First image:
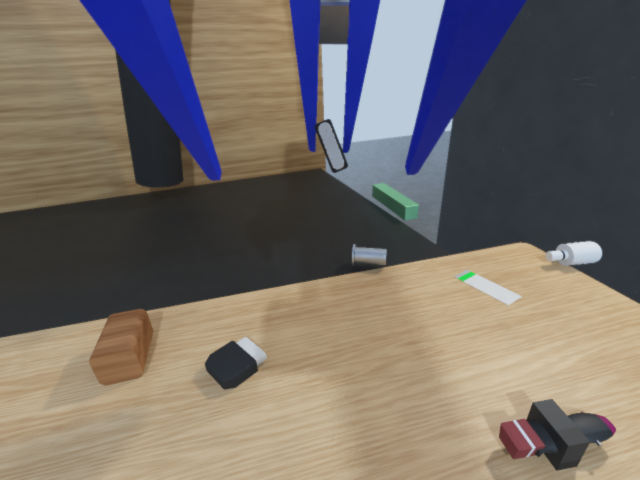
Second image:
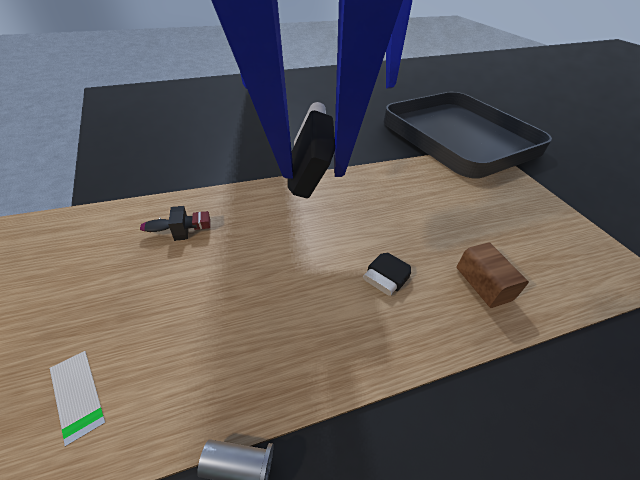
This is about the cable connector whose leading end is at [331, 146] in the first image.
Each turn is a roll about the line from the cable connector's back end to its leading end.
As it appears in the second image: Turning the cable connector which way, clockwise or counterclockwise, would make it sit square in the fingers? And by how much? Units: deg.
counterclockwise, 24°
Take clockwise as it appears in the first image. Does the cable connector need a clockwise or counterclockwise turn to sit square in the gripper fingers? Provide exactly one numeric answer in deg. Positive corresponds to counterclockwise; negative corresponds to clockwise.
-24
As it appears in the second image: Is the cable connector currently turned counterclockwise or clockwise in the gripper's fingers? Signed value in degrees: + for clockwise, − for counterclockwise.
24
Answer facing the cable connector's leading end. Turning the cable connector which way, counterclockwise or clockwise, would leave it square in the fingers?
clockwise
